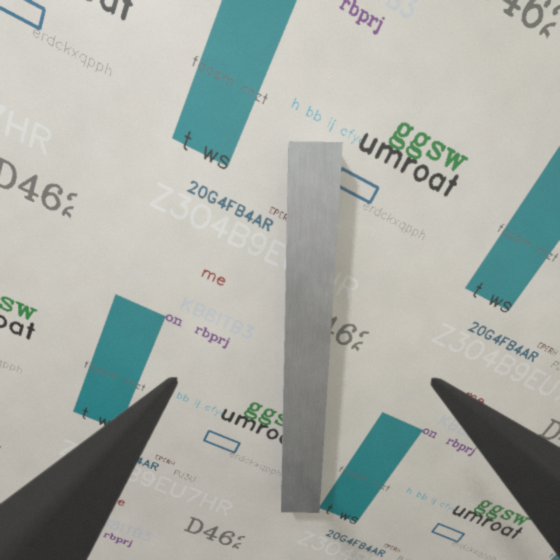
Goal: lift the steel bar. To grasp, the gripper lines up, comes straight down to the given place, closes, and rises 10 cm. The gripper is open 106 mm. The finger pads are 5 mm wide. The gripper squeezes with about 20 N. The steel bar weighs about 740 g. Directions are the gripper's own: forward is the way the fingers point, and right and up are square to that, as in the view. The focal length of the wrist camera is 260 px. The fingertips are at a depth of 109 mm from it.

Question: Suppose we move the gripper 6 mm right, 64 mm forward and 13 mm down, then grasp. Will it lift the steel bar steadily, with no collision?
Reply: Yes.

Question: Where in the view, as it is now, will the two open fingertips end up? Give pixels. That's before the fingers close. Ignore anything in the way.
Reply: [225, 341] and [383, 342]

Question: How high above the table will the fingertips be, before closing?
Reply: 4 mm
